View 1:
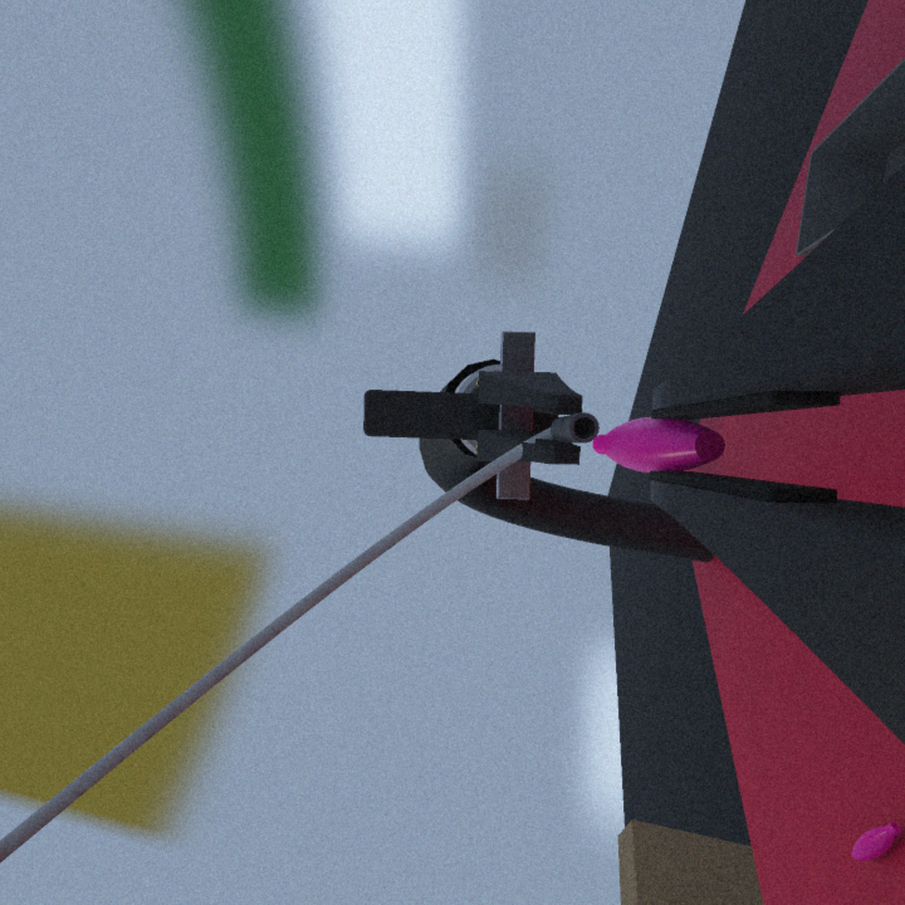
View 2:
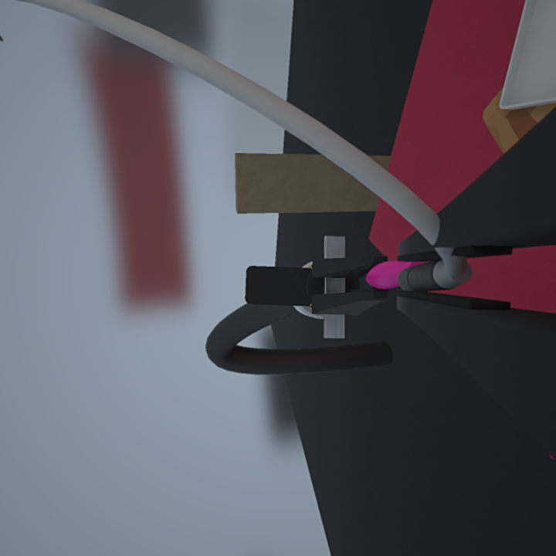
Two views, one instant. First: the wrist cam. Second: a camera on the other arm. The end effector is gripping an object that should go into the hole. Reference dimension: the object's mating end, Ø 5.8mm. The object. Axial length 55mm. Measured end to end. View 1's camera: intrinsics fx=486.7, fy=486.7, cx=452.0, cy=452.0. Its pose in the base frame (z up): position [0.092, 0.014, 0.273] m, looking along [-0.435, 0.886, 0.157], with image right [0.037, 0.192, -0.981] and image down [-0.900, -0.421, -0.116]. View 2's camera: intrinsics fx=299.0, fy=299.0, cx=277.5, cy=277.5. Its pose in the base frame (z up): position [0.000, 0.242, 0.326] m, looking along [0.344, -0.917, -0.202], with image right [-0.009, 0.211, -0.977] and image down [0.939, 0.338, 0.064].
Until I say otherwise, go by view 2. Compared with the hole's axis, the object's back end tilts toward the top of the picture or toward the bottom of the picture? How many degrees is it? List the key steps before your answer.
Tip at [417, 267]
50 mm back along its center line: [374, 278]
If it were straight, that would be at [374, 278]
The difference has a component of 0.0 px toward the top of the picture
At about 1.86 px/mm, that's 0.0 / 1.86 = 0.0 mm
Its back end leans asin(0.0 / 50) = 0° that way
Answer: 0°
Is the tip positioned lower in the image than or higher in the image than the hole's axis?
higher
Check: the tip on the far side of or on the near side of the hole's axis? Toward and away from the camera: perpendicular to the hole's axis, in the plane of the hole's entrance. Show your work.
View 2: tip at [417, 267], hole at [410, 279]
View 1: tip at [602, 444], hole at [584, 427]
Let g be the gap along the axis, d the offset away from view 2's camera, and s the offset downward in view 2
s ≈ -3.8 mm
In view 2 it looks -3.1 mm out along the axis: 0.41 g - 0.91 d - 0.04 s = -3.1
In view 1 it looks 4.6 mm out along the axis: 0.3 g + 0.9 d + 0.31 s = 4.6
Solving: g = 3.6 mm, d = 5.2 mm
Answer: far side
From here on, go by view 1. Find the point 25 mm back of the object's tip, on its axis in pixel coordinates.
[637, 444]
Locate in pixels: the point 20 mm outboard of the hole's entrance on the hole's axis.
[608, 425]
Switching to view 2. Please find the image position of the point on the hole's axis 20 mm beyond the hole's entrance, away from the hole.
[389, 283]
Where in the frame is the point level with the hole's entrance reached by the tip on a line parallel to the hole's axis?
[421, 266]
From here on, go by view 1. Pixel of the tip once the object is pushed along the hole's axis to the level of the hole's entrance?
[597, 444]
